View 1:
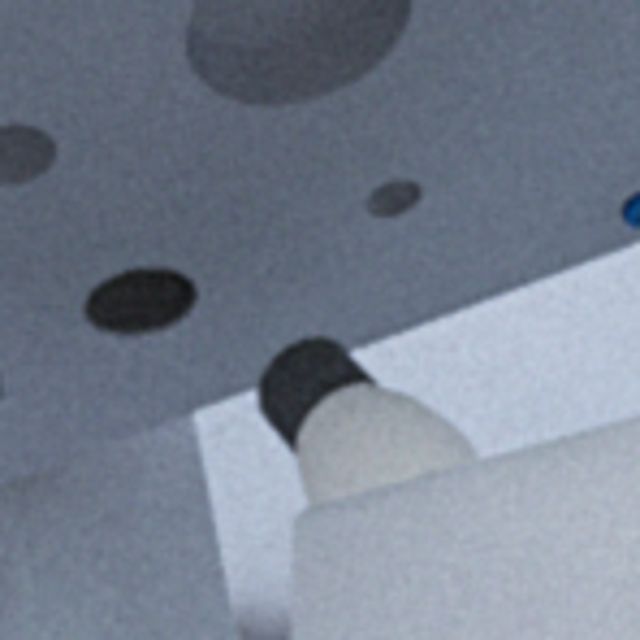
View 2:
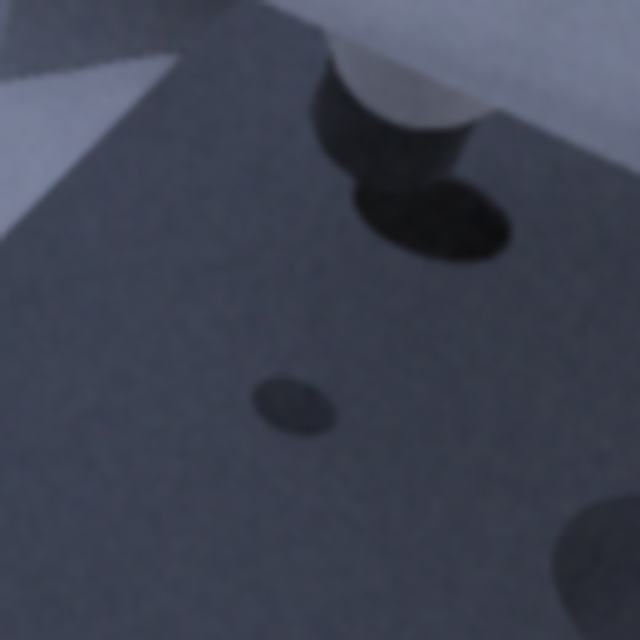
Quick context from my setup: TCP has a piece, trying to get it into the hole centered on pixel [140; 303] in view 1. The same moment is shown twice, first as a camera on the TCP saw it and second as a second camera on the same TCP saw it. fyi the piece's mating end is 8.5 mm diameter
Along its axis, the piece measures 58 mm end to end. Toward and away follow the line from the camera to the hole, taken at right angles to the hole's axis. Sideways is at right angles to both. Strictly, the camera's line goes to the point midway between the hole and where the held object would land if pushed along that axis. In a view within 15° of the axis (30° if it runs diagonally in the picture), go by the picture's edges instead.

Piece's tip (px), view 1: (301, 379)
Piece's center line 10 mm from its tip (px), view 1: (365, 453)
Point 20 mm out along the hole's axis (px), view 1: (179, 511)
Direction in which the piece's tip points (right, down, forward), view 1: [-0.41, -0.64, 0.66]
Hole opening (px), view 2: (431, 211)
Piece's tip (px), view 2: (385, 126)
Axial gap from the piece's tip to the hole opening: 12 mm
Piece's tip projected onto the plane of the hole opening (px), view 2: (338, 292)
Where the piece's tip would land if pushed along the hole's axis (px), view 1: (273, 261)

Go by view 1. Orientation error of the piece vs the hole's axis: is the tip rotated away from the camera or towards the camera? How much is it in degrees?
Away, 16 degrees

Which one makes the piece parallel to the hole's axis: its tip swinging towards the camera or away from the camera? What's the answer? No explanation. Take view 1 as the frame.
Towards

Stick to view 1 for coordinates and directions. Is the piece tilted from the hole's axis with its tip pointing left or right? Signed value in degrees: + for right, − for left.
-19

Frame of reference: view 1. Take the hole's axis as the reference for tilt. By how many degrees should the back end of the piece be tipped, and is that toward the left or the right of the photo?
19°, toward the left.

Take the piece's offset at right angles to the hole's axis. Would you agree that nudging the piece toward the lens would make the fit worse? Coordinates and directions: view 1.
Yes

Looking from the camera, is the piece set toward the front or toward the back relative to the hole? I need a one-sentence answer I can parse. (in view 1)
It is set toward the front.

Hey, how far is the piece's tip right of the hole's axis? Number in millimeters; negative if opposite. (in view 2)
-4

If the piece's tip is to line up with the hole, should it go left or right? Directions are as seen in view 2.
Right
